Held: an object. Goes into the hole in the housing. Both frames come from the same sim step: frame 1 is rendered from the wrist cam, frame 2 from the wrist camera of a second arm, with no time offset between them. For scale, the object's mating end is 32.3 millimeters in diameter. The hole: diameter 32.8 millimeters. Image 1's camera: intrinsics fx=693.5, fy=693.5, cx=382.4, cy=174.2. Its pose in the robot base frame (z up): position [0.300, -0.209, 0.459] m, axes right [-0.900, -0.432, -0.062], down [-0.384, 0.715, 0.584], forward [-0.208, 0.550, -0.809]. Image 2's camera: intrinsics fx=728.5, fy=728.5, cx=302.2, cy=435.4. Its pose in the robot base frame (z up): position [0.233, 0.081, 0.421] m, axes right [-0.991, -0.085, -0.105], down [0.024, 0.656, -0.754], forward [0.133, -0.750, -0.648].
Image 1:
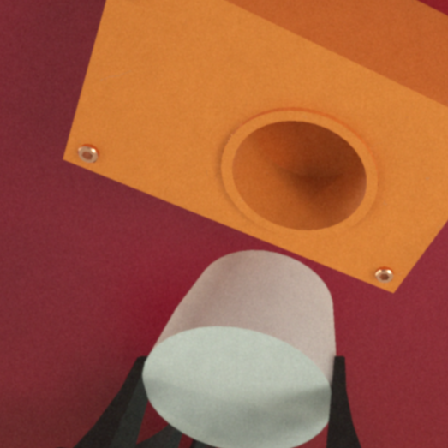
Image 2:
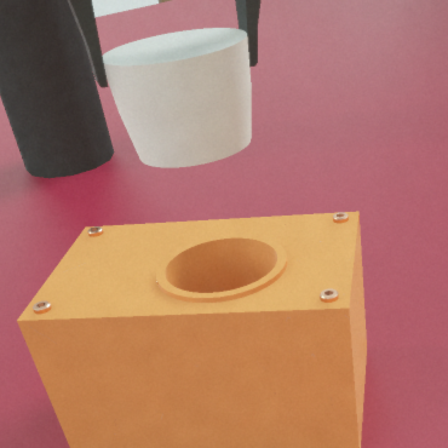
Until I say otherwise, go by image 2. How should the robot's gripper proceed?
Move the object 1 mm right and 6 mm away from the camera. Then slide it straight in.
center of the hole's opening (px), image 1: [299, 178]
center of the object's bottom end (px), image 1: [265, 302]
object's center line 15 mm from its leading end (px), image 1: [248, 359]
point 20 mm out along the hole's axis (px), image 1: [284, 232]
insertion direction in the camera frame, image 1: [0.06, -0.58, 0.81]
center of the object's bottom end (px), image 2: [195, 147]
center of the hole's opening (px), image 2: [221, 263]
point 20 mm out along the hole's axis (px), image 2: [208, 197]
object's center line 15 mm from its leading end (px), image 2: [181, 83]
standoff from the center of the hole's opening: 35 mm
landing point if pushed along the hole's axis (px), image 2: [220, 274]
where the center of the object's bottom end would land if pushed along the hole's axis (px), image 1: [293, 197]

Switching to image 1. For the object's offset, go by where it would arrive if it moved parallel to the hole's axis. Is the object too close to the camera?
No.

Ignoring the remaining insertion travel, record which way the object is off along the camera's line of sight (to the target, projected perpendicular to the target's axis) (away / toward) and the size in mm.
Away, 6 mm
